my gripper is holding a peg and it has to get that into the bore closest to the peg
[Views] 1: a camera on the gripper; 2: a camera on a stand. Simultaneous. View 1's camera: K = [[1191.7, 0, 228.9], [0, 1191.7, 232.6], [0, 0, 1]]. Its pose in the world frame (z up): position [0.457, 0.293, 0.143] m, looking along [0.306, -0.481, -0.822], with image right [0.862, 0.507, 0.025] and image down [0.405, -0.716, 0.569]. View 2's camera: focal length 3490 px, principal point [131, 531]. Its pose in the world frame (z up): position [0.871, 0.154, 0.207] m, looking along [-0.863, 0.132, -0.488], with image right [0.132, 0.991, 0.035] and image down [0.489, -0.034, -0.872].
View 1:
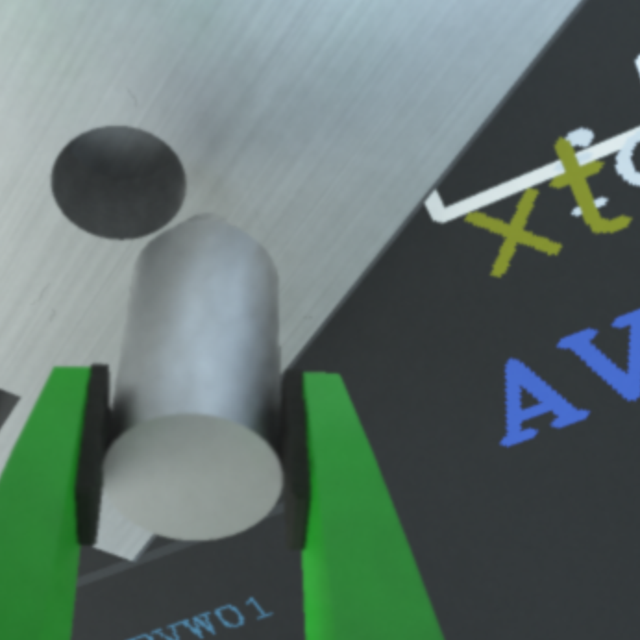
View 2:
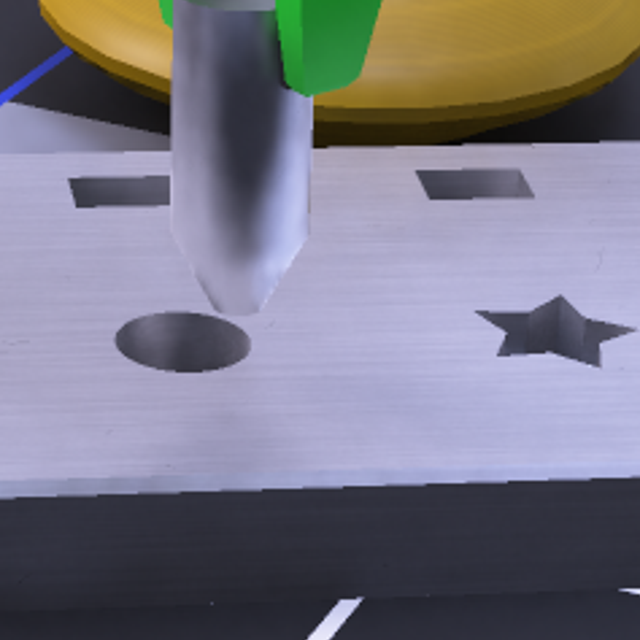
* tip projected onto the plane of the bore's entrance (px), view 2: [233, 377]
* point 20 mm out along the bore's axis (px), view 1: [109, 281]
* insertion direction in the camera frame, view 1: [-0.02, -0.57, 0.82]
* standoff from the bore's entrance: 0.010 m
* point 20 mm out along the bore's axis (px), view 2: [190, 192]
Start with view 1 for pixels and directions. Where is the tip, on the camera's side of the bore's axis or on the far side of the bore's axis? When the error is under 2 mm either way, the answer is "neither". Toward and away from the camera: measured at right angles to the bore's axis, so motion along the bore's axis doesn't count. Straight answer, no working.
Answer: neither
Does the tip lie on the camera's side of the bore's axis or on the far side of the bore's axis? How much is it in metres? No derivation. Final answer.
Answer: 0.000 m
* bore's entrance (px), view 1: [118, 184]
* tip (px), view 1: [208, 233]
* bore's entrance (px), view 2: [183, 341]
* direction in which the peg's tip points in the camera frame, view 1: [0.02, -0.57, 0.82]
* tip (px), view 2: [237, 306]
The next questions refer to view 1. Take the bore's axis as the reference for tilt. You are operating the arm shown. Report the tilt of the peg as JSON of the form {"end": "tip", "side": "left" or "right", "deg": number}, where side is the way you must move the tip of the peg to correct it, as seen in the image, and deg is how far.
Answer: {"end": "tip", "side": "left", "deg": 3}
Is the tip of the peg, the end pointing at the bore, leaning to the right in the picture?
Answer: Yes
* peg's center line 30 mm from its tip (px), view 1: [196, 406]
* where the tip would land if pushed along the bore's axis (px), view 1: [207, 190]
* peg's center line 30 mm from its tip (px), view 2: [243, 68]
